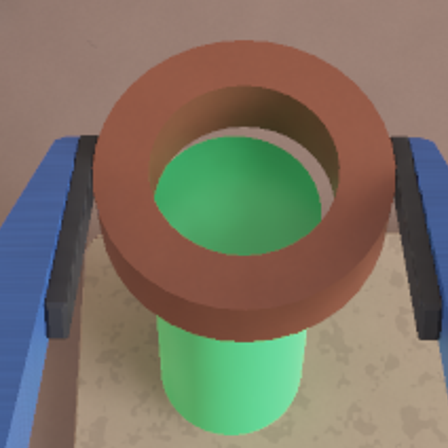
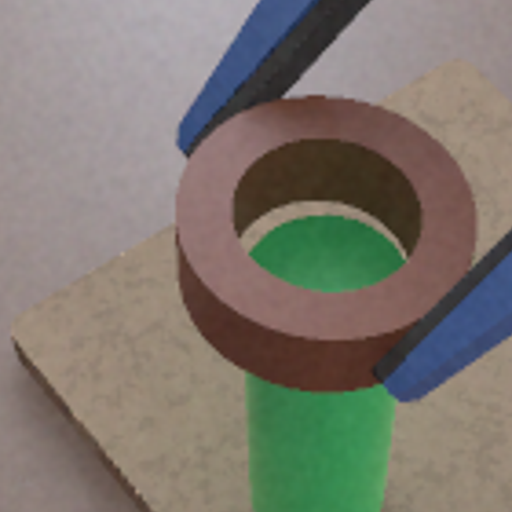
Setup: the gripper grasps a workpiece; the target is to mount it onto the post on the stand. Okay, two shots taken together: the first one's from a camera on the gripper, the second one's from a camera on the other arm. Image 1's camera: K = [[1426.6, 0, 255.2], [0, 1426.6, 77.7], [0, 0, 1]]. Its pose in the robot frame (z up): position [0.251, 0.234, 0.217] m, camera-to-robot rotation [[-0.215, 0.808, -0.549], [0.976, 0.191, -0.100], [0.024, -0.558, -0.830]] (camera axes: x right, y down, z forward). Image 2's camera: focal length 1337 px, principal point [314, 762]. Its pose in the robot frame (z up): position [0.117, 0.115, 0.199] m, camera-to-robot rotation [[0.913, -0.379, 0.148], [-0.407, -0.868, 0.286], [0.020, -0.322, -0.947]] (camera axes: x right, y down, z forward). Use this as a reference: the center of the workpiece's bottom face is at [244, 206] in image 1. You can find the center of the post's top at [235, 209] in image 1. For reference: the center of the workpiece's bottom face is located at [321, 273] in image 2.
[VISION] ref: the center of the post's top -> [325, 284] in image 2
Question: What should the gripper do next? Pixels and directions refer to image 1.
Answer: Tilt the workpiece's top 3° away from the camera, pivoting on its bottom. Move the workpiece 1.1 mm left. Then guide it straight on.
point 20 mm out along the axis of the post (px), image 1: [237, 125]
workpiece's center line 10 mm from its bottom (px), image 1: [244, 169]
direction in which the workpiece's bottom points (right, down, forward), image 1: [-0.01, 0.52, 0.86]
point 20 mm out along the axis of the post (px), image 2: [330, 167]
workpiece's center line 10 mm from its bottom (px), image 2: [327, 216]
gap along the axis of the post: 1.0 mm
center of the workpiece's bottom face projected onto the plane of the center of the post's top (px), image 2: [320, 278]
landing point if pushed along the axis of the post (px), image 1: [243, 210]
